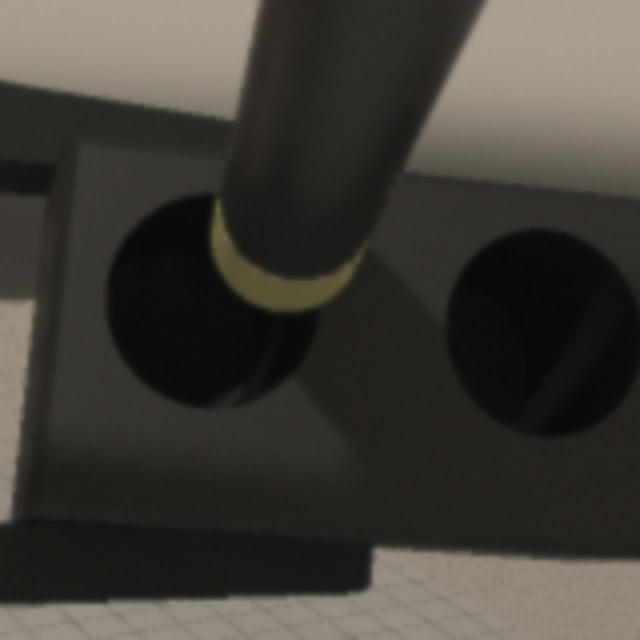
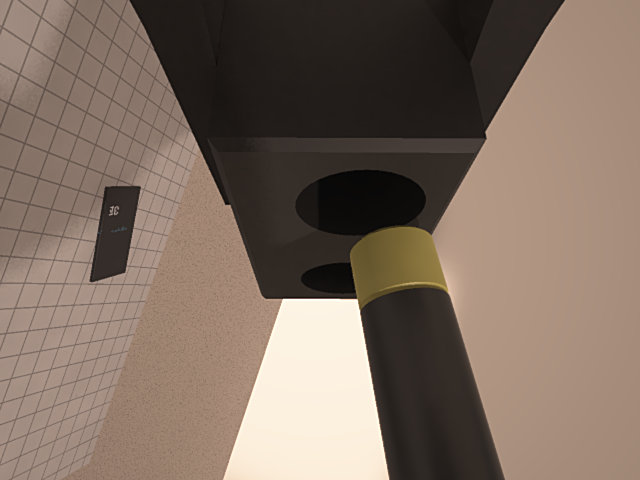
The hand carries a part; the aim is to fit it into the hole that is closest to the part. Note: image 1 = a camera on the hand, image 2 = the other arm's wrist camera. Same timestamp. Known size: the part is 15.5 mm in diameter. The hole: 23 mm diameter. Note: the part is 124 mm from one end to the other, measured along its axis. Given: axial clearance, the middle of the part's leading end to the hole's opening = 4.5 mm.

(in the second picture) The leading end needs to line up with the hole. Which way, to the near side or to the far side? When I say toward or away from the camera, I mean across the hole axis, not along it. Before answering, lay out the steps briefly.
Leading end at (390, 245), hole at (359, 207)
Gap along the axis ≈ 4.5 mm
Pushed straight in, it lands at (388, 224)
Its miss has a component of 19.0 px to the far side
Scale that way ≈ 2.6 px/mm
Offset = 19.0 / 2.6 = 7.3 mm
Answer: Near side
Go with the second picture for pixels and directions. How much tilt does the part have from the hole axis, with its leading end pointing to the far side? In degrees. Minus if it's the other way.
5
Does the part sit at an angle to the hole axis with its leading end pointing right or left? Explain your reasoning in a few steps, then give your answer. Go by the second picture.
Leading end at (390, 245)
30 mm back along its center line: (430, 416)
If it were straight, that would be at (404, 419)
The difference has a component of 25.1 px right
At about 6.68 px/mm, that's 25.1 / 6.68 = 3.8 mm
Its tail end leans asin(3.8 / 30) = 7° that way, so its leading end points left
Answer: Left
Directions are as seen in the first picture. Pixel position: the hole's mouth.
(214, 299)
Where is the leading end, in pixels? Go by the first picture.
(285, 241)
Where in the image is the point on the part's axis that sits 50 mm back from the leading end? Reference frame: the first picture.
(349, 54)
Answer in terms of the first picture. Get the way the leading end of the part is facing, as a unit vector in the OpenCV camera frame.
[-0.13, 0.38, 0.92]
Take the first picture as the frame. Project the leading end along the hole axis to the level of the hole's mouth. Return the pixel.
(277, 248)
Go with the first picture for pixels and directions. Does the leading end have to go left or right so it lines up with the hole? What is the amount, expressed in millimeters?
Left, 6.8 mm
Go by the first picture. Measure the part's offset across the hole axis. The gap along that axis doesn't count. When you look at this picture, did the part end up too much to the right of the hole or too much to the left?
right
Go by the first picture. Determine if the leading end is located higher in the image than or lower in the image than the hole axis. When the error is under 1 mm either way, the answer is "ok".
Higher
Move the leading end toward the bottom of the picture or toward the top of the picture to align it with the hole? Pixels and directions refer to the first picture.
Down
